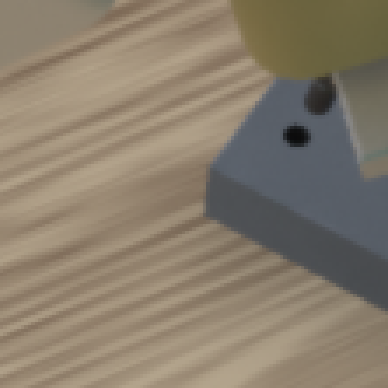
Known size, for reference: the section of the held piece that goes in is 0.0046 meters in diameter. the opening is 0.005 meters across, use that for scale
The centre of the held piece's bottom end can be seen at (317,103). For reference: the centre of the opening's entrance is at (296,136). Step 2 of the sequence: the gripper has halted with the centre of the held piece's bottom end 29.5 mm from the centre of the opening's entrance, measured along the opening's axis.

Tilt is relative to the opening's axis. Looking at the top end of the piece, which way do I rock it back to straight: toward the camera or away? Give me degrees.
Away from the camera, 8°

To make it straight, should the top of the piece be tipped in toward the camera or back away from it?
It should be tipped 8 degrees back away from the camera.

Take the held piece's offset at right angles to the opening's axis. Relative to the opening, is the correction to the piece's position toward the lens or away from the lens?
Away from the lens
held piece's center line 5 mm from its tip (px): (324,89)
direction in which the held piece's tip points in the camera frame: [-0.11, 0.40, 0.91]
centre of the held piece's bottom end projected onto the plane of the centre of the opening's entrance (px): (299,205)
